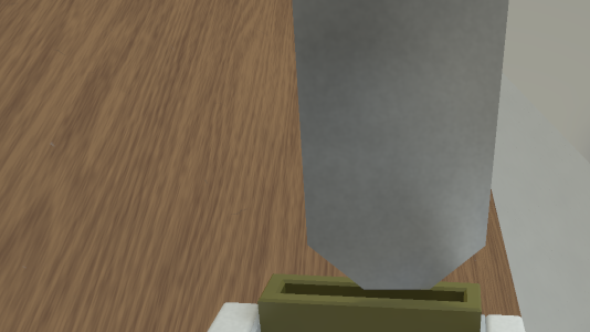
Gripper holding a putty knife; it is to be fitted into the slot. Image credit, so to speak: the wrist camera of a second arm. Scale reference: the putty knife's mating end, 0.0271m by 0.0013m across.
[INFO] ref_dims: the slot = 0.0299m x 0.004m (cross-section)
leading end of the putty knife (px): (397, 288)
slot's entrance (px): (373, 290)
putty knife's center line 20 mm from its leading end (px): (399, 168)
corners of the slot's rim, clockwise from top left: (284, 280), (464, 289), (464, 300), (279, 291)
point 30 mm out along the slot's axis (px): (371, 103)
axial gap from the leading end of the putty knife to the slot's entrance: 2 mm
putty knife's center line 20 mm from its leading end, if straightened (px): (397, 166)
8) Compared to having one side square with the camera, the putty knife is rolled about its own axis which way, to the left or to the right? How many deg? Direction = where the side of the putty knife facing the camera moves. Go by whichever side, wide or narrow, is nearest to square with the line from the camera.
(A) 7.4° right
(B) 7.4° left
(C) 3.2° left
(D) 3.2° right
D
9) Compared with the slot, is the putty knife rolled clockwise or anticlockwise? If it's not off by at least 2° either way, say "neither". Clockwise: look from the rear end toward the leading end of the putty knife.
anticlockwise
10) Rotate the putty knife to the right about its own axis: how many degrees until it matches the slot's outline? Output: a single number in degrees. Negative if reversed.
-7.3
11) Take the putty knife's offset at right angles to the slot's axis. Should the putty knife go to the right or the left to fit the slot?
It should go to the left.
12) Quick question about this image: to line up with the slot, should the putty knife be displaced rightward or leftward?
It should be displaced leftward.
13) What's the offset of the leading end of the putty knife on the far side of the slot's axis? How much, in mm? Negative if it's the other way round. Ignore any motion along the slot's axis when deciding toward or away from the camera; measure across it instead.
-3
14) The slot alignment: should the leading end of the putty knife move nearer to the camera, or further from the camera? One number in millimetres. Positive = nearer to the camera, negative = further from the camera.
-3
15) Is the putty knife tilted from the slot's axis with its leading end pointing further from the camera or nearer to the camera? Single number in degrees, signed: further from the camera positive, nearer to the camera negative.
2.9
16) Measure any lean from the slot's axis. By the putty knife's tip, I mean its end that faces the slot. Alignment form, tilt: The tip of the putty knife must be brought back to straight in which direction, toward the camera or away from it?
The tip must be brought back 2.9° toward the camera.
